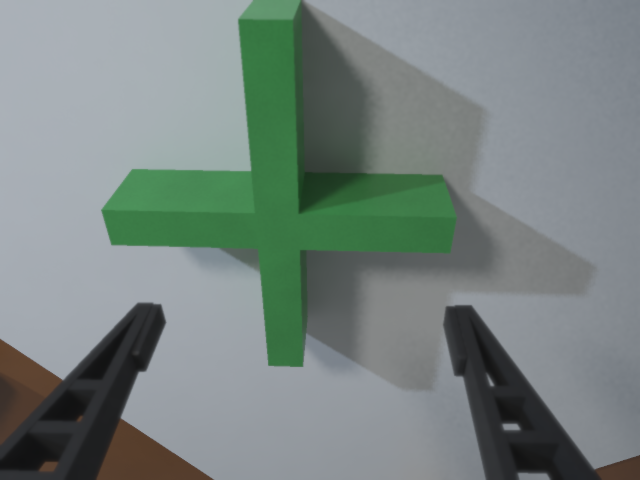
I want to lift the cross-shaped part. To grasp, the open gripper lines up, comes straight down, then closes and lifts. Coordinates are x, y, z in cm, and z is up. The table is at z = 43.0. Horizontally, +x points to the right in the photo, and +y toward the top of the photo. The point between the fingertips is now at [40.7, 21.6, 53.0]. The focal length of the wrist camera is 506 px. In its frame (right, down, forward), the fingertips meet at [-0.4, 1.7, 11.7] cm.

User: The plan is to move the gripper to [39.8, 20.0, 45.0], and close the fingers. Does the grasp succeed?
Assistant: No
